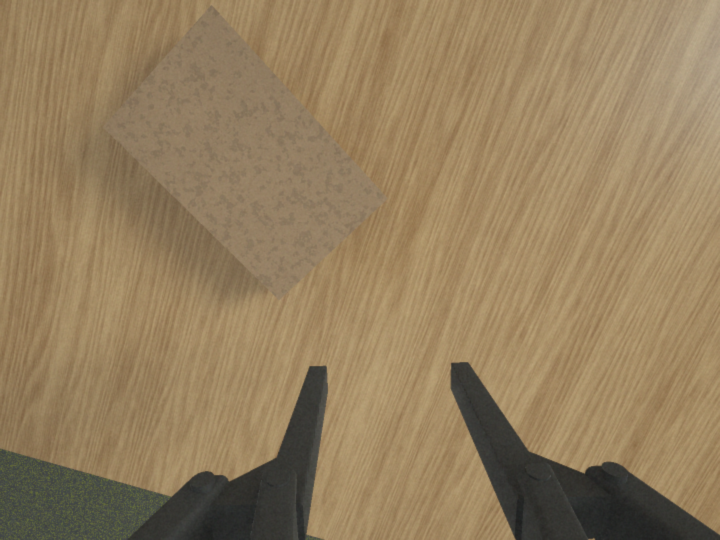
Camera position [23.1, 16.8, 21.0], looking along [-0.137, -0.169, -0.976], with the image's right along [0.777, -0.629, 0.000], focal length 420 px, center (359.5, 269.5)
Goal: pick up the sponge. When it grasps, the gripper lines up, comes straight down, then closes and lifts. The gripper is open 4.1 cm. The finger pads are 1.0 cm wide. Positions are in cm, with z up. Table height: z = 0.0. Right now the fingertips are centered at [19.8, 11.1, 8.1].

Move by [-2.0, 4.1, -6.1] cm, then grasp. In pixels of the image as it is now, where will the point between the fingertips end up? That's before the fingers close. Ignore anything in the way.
[291, 278]

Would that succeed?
No
